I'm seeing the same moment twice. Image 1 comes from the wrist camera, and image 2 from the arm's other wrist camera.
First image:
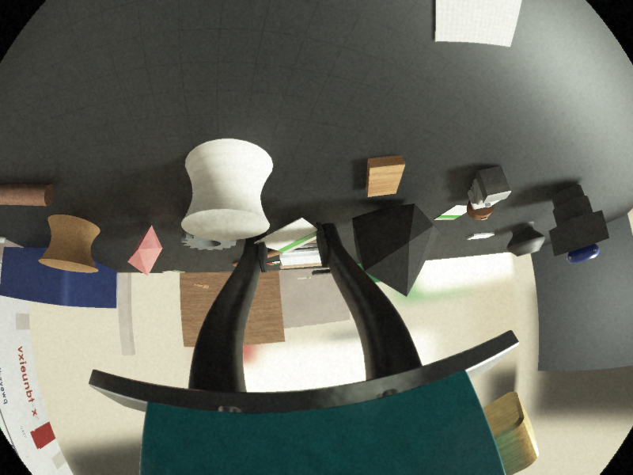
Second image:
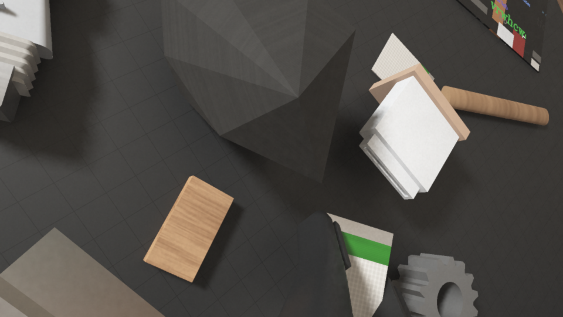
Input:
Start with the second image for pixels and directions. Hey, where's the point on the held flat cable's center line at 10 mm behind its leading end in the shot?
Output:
[353, 255]
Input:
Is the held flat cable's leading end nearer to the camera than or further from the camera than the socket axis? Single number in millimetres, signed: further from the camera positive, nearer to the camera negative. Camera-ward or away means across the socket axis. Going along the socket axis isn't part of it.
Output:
-2.3
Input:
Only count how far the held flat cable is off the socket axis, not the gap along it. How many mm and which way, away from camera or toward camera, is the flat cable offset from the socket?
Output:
2.3 mm toward the camera.
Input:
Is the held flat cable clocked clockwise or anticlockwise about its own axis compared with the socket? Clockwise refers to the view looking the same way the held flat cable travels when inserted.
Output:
anticlockwise
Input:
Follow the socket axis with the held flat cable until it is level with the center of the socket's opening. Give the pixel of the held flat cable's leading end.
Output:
[393, 172]
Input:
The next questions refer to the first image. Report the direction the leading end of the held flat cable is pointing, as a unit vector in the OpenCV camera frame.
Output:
[0.33, 0.16, 0.93]
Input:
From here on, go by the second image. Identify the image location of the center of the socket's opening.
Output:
[386, 172]
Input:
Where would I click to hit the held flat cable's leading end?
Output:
[359, 223]
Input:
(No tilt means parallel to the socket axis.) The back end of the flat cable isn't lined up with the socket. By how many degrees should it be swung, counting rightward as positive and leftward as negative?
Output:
-21°
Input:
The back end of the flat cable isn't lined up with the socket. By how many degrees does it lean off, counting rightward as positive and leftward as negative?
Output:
+21°
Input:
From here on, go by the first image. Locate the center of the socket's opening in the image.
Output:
[303, 248]
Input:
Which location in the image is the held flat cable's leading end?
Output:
[304, 243]
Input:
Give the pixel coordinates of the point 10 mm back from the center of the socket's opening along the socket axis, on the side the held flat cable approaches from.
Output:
[304, 244]
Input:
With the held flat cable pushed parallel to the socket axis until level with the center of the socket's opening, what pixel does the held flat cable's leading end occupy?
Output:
[303, 252]
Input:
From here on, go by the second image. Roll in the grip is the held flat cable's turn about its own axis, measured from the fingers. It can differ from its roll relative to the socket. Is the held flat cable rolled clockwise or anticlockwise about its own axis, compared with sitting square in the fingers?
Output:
anticlockwise
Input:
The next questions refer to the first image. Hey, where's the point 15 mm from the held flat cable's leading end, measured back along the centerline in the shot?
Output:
[292, 238]
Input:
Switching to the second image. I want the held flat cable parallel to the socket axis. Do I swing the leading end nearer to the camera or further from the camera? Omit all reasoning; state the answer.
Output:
further
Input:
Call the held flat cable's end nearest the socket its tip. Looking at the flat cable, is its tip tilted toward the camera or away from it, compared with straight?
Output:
toward
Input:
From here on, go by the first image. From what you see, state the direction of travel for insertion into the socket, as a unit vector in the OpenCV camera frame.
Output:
[-0.08, 0.24, 0.97]
